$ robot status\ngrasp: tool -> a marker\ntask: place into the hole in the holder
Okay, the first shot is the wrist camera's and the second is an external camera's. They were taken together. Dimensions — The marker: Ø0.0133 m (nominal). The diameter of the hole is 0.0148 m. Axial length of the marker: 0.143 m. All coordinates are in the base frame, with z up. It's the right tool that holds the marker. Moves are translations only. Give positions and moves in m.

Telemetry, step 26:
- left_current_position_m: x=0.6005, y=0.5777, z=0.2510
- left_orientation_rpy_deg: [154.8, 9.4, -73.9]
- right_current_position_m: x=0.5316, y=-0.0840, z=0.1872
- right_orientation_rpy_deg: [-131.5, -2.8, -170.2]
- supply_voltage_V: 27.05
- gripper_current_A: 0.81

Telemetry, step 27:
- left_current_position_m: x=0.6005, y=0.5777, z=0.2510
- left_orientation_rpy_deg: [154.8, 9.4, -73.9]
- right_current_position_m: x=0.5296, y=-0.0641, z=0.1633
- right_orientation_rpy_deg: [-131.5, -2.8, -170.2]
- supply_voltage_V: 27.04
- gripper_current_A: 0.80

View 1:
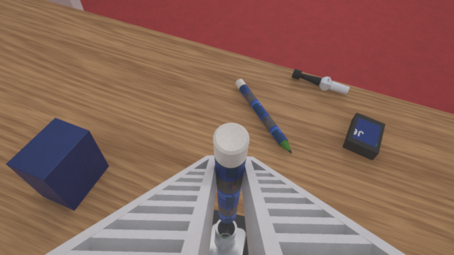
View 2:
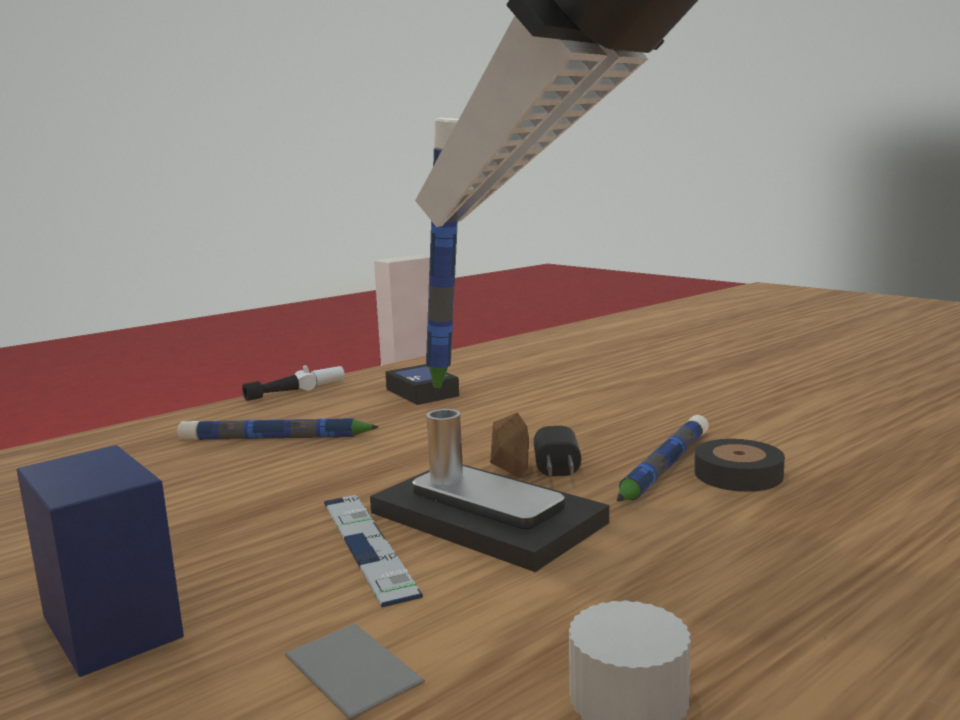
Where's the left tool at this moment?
x=0.6005, y=0.5777, z=0.2510

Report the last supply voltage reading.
27.04 V

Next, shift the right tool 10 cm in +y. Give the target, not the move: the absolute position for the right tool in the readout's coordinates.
x=0.5296, y=0.0359, z=0.1633
